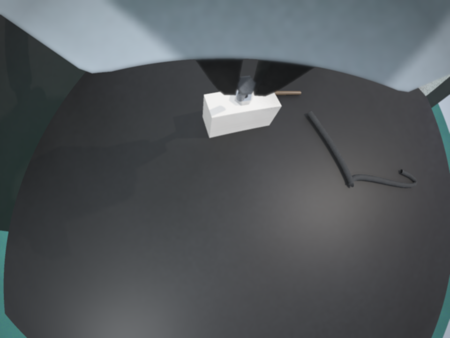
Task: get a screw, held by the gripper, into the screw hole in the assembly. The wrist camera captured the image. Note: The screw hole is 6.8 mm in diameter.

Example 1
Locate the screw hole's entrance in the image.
(244, 95)
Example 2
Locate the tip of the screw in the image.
(240, 97)
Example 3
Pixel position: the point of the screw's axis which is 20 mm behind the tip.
(242, 92)
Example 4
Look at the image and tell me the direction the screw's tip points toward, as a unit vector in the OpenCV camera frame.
[0.00, -0.20, 0.98]
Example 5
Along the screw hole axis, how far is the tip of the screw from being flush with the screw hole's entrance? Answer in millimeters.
7.7 mm
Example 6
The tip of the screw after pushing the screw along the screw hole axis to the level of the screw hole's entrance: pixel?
(238, 104)
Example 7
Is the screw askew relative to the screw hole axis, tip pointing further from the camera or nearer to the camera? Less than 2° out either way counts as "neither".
further
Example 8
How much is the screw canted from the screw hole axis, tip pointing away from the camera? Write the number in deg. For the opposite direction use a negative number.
31
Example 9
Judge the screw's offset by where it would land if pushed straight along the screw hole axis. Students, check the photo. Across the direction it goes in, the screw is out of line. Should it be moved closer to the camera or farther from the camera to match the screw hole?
Farther
